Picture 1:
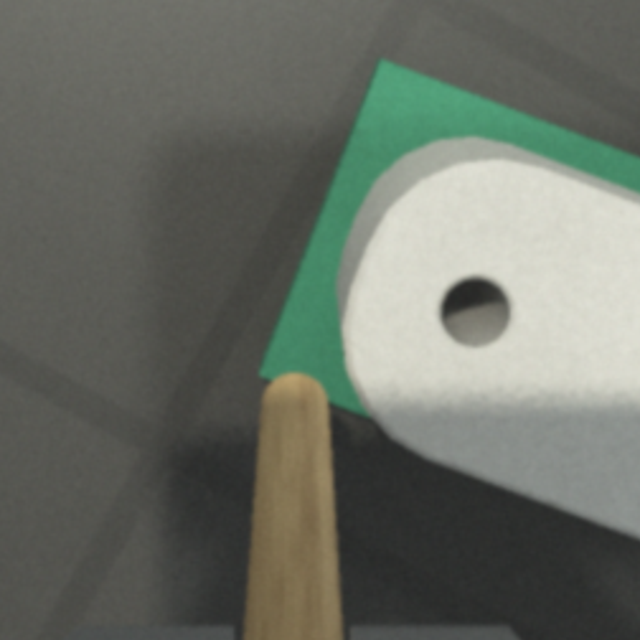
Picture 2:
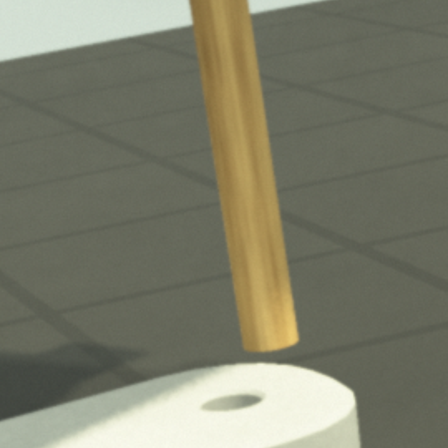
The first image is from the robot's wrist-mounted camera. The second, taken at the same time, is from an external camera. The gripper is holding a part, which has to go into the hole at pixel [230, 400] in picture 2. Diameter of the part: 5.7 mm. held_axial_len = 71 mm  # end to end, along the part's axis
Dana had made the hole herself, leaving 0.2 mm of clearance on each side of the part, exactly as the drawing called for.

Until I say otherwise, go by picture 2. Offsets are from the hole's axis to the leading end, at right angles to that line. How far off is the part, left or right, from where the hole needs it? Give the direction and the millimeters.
5 mm right
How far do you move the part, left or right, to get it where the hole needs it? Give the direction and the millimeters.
5 mm left
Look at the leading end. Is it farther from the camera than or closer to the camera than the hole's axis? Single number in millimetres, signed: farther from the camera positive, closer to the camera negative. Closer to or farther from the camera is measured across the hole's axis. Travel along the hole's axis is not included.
+17
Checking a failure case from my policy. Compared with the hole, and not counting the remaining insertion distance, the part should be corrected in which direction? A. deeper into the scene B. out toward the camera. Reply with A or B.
B
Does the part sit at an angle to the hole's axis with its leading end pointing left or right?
right
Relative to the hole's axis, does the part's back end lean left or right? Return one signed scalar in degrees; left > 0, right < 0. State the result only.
+1.8
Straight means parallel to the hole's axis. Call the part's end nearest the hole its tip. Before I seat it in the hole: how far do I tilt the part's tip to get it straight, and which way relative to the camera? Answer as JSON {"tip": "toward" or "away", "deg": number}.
{"tip": "away", "deg": 1.9}
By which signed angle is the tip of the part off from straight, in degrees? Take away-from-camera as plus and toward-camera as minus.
-1.9°
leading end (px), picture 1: (294, 405)
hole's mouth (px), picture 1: (476, 314)
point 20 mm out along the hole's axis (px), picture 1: (512, 379)
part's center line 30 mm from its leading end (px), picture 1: (293, 564)
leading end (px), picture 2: (270, 343)
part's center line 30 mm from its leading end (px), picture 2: (225, 46)
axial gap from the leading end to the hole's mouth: 0 mm
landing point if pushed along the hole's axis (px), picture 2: (271, 346)
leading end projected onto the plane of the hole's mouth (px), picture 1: (294, 404)
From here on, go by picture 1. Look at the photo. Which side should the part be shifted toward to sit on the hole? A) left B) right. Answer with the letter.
B
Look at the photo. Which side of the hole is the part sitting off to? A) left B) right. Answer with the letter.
A
